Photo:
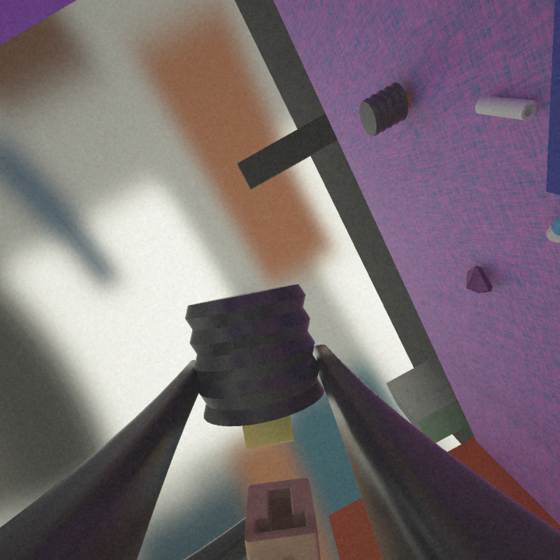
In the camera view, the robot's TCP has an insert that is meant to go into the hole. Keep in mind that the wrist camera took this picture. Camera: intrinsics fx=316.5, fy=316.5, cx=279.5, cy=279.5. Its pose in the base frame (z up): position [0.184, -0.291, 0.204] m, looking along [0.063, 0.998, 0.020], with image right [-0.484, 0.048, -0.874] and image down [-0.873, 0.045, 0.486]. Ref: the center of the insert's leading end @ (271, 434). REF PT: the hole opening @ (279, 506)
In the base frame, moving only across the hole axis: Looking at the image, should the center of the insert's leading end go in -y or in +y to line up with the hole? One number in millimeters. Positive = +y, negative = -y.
-5.0
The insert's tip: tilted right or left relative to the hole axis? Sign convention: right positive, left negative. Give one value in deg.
4
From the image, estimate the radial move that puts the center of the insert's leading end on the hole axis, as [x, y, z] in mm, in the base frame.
[-1.1, -5.0, -0.3]
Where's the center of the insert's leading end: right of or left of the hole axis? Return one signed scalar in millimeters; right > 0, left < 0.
0.0
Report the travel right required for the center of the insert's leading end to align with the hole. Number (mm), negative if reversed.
0.0
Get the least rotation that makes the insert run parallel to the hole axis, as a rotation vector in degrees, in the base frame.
[-2, 5, -8]
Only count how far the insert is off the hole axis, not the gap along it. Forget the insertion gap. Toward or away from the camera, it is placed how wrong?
Too far away from the camera
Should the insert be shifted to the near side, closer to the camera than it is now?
Yes
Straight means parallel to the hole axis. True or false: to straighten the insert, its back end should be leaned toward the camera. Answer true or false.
true
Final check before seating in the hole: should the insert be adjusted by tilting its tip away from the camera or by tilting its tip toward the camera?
It should be adjusted by tilting its tip 9° away from the camera.
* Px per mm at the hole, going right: 3.1
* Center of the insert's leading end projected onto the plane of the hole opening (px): (278, 494)
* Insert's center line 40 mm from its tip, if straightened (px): (256, 318)
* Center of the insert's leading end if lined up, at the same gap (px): (272, 444)
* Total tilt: 9°
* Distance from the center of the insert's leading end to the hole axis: 5.1 mm
